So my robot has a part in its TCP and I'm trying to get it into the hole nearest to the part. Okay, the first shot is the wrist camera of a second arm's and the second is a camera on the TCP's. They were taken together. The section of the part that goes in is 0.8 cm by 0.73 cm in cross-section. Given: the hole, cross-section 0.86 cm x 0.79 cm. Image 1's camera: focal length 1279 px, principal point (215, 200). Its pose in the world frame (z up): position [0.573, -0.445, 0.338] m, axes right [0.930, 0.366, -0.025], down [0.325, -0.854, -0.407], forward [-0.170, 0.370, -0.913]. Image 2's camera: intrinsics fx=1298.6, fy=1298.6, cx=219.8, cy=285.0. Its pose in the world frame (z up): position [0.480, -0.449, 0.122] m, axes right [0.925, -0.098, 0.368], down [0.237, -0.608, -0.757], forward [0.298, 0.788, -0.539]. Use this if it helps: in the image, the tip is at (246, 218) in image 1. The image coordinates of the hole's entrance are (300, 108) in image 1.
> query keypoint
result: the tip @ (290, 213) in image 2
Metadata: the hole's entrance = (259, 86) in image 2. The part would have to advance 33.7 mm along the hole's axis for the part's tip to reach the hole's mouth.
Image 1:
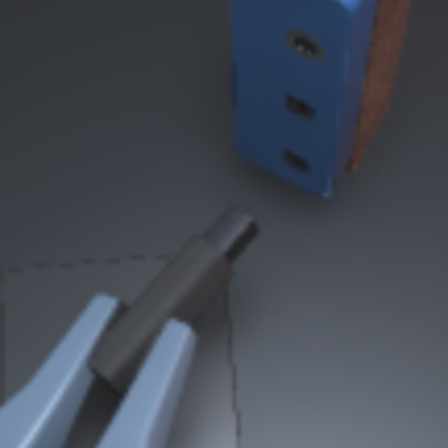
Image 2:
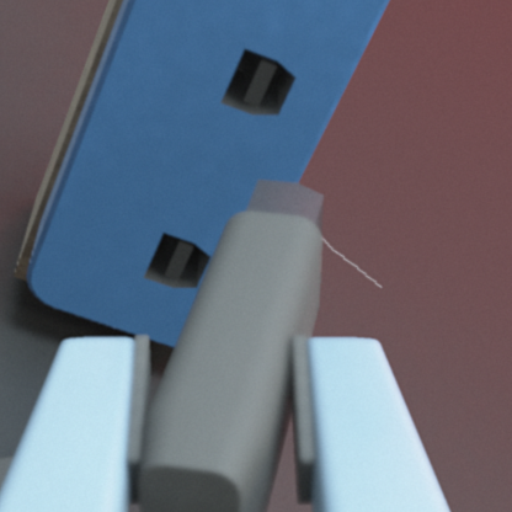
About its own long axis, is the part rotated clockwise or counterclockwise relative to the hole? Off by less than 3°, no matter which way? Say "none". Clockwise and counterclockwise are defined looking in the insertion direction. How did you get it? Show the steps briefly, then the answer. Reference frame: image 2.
Across its tip, its midline runs from (257, 210) to (322, 217)
Matched to the hole, that would run from (260, 200) to (320, 227)
So it's rolled about 22° counterclockwise
=> counterclockwise

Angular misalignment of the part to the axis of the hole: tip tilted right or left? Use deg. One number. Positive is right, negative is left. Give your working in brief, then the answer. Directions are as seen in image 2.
Tip at (290, 213)
30 mm back along its center line: (241, 363)
If it were straight, that would be at (294, 384)
The difference has a component of 53.0 px left
At about 10.87 px/mm, that's 53.0 / 10.87 = 4.9 mm
Its back end leans asin(4.9 / 30) = 9° that way, so its tip points right
=> 9

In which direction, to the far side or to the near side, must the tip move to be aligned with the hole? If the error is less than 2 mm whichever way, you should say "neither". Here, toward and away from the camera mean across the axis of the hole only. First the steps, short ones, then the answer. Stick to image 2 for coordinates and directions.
Image 2: tip at (290, 213), hole at (259, 86)
Image 1: tip at (246, 218), hole at (300, 108)
Let g be the gap along the axis, d the offset away from image 2's camera, and s the offset to the right in image 2
s ≈ 3.6 mm
In image 2 it looks 14.0 mm out along the axis: 0.44 g + 0.9 d - 0.02 s = 14.0
In image 1 it looks 29.2 mm out along the axis: 0.9 g + 0.35 d - 0.25 s = 29.2
Solving: g = 33.8 mm, d = -0.9 mm
=> neither

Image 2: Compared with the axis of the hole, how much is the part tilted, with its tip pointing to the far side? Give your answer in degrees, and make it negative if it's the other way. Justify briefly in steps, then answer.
If it were straight, the part would be seen about 32° from end-on
It's seen about 29° from end-on
Its back end leans 32 - 29 = 3° to the near side, so its tip points to the far side
=> 3

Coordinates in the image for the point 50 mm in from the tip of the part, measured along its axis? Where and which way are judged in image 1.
(109, 374)

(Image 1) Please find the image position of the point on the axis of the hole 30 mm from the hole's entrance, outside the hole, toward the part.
(242, 204)

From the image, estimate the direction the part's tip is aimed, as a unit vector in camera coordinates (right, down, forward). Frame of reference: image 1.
[0.64, -0.71, 0.30]

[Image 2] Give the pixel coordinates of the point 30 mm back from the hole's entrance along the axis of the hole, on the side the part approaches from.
(257, 202)

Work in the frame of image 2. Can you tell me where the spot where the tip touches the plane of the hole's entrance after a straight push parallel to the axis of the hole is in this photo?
(287, 80)

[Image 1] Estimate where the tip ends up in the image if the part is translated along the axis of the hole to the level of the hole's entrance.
(311, 109)

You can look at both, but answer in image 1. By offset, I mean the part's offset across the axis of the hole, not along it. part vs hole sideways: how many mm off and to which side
2.5 mm, right

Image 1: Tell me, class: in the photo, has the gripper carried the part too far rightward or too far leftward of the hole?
It has carried it too far rightward.
